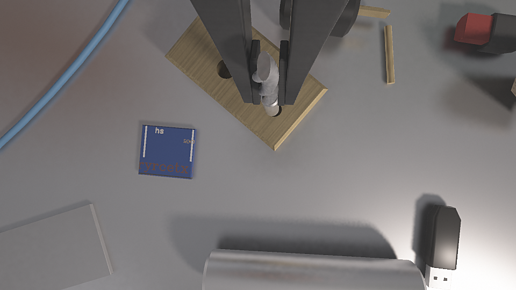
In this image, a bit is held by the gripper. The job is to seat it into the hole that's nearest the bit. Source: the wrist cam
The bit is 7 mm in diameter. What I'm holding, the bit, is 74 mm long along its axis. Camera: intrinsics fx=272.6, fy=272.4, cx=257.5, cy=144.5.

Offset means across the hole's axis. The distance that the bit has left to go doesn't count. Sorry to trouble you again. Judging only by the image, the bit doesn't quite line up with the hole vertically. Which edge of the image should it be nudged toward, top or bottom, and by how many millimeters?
Top, 1 mm

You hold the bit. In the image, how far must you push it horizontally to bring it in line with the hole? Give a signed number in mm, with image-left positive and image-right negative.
-1 mm
